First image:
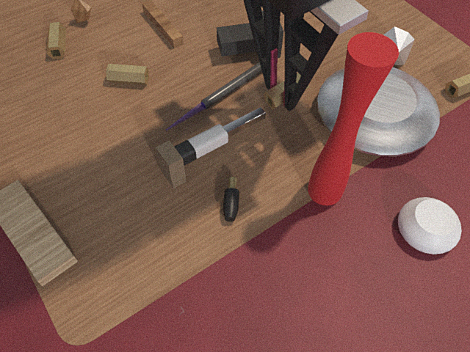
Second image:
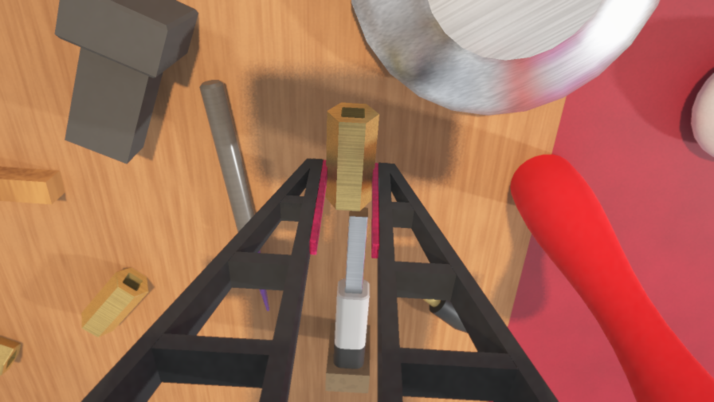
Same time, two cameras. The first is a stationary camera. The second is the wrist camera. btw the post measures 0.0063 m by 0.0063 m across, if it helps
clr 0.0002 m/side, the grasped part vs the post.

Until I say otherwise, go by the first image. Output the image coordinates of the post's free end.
(262, 112)
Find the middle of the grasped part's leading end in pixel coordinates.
(269, 100)
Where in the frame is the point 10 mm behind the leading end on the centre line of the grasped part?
(280, 94)
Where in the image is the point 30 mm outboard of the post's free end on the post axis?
(296, 95)
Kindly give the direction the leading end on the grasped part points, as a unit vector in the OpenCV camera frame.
[-0.83, 0.51, -0.23]
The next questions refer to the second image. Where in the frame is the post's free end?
(358, 211)
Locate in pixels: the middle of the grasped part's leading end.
(348, 199)
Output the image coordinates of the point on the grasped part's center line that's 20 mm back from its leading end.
(351, 144)
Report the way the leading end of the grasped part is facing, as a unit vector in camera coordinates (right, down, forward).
[-0.05, 0.82, 0.57]
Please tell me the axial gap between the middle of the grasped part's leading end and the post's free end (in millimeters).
7.5
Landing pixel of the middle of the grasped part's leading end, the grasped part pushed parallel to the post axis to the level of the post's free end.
(347, 218)
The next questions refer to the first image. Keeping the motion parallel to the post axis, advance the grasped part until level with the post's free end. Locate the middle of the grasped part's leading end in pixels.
(260, 105)
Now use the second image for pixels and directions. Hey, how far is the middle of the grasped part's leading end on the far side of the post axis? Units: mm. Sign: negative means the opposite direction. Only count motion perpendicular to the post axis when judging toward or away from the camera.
-4.8
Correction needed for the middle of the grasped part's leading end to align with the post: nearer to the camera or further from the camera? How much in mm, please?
4.8 mm further
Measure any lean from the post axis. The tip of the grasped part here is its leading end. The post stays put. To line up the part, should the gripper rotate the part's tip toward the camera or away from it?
Rotate the tip 5° toward the camera.
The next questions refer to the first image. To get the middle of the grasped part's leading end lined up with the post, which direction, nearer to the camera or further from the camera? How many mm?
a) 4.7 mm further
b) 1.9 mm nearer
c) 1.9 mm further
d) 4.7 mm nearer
c
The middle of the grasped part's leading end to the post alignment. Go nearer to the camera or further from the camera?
further
